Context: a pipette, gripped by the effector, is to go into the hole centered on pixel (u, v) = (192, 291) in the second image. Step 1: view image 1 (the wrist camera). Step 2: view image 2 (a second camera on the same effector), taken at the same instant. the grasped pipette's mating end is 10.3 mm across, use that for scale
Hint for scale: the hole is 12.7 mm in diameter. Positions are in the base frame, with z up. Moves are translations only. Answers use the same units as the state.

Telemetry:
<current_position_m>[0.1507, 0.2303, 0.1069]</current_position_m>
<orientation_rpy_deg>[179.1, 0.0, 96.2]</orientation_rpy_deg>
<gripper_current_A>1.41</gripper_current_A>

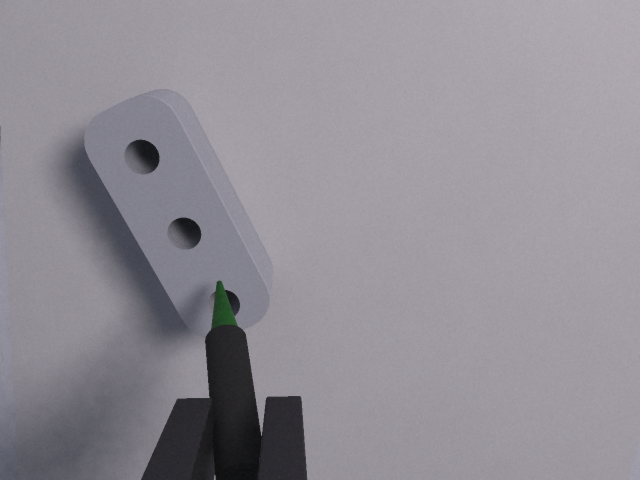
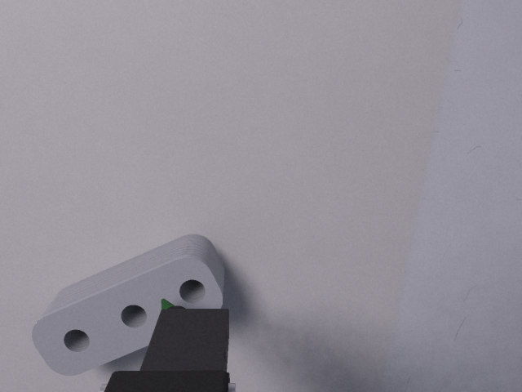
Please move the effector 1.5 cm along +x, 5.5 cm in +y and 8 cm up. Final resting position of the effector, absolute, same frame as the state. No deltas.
[0.1657, 0.2853, 0.1869]
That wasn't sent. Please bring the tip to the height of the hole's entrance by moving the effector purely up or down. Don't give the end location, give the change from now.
[0.0000, 0.0000, -0.0095]
